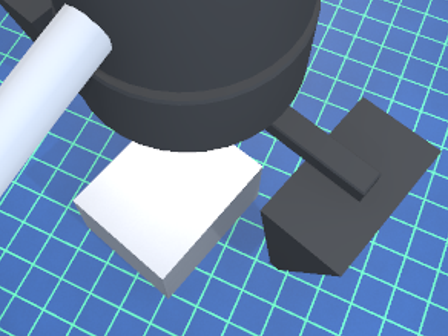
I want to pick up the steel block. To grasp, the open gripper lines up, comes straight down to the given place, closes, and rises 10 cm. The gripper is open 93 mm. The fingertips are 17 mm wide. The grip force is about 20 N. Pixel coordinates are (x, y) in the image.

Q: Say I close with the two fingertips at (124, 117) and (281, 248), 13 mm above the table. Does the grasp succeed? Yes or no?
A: Yes
